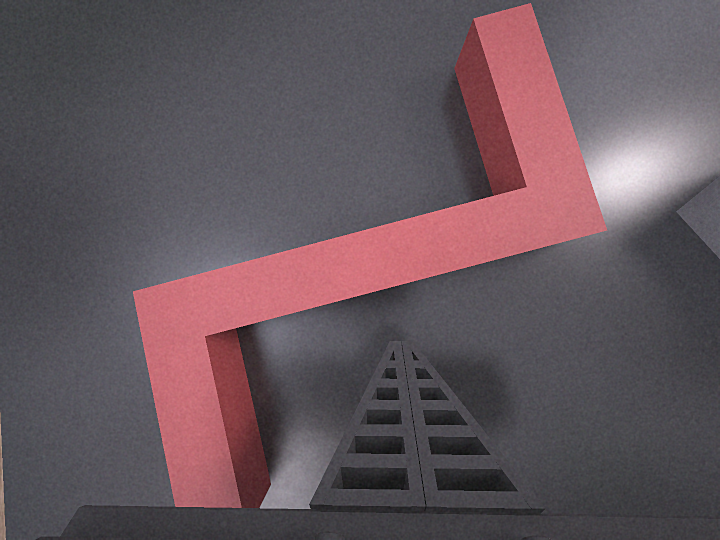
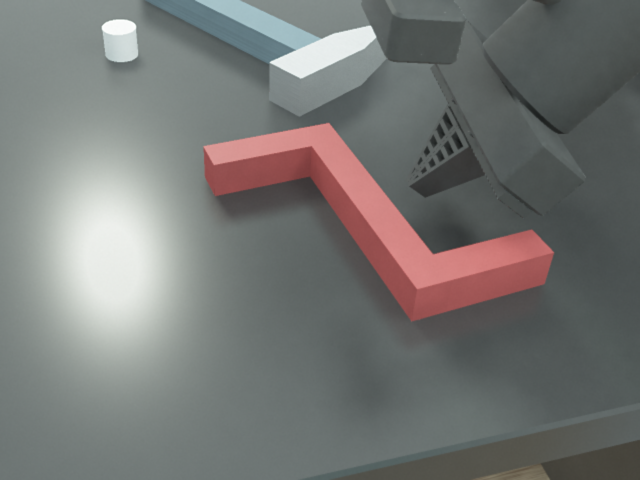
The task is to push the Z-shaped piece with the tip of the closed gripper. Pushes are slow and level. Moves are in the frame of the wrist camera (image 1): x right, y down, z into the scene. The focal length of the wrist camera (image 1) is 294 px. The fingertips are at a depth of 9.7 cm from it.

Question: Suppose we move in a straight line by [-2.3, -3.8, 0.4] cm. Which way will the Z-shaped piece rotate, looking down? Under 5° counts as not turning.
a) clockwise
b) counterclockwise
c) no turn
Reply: a

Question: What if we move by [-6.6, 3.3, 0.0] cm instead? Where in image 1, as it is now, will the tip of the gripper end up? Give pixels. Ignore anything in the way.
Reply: [199, 456]

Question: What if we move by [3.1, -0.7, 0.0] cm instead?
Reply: [494, 332]

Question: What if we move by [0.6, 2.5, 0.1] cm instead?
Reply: [418, 430]
